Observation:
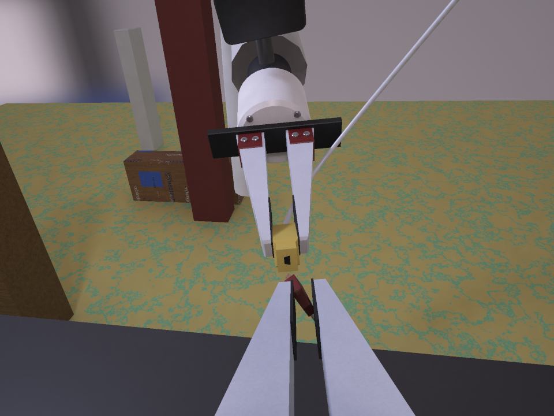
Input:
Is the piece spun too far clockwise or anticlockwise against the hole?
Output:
anticlockwise
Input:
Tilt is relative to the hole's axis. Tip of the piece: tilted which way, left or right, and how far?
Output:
12° to the left
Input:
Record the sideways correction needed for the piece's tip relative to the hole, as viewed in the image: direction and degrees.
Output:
Right, 12°
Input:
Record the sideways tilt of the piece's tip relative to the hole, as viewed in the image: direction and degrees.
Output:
Left, 12°
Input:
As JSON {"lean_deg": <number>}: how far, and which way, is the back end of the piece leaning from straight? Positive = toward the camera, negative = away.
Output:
{"lean_deg": 2}
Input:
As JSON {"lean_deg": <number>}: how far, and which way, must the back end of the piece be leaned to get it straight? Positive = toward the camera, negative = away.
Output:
{"lean_deg": -2}
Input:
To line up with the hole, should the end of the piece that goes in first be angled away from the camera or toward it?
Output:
toward
